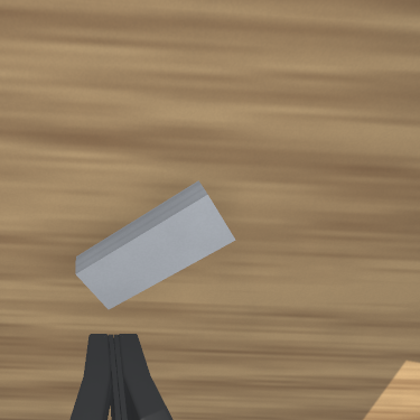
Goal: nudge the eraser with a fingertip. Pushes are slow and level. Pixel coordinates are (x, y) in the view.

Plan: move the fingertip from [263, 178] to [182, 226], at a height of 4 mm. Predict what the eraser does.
It slides along with almost no turn.
